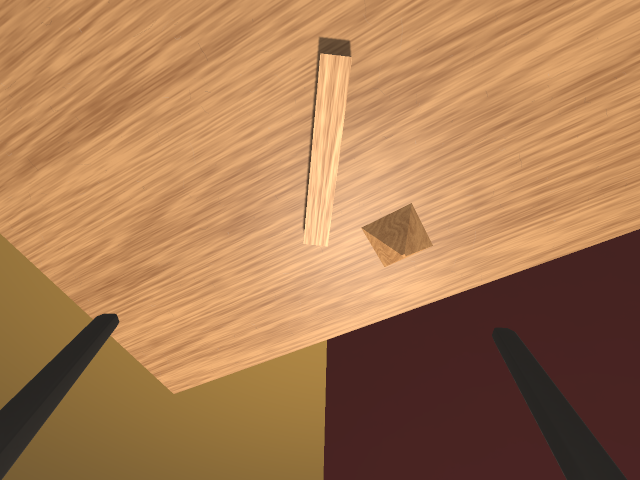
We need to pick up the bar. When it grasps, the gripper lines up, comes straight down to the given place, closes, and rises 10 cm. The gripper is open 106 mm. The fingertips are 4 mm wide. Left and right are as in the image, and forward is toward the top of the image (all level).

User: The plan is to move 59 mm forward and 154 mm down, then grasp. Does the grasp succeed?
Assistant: Yes

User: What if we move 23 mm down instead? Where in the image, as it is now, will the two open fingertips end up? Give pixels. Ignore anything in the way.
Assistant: (154, 272) and (465, 283)

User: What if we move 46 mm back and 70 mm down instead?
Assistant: (215, 293) and (417, 300)

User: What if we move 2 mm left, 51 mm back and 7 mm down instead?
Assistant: (161, 408) and (445, 421)

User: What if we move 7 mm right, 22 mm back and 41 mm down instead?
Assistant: (202, 292) and (456, 301)
